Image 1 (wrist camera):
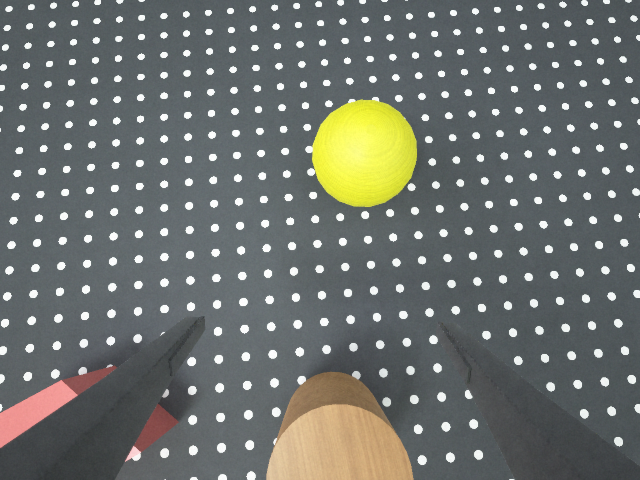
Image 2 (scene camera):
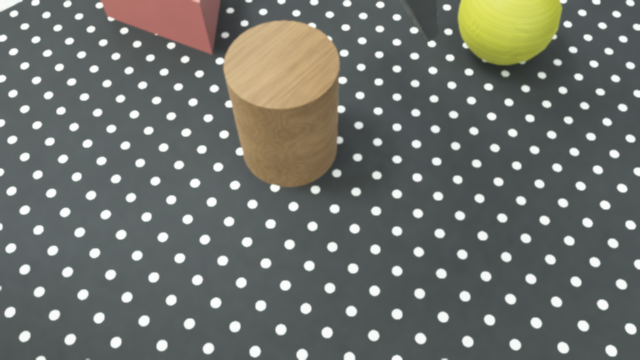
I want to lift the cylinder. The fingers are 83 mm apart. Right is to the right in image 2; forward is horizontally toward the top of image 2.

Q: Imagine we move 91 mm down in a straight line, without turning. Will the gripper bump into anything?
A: Yes.
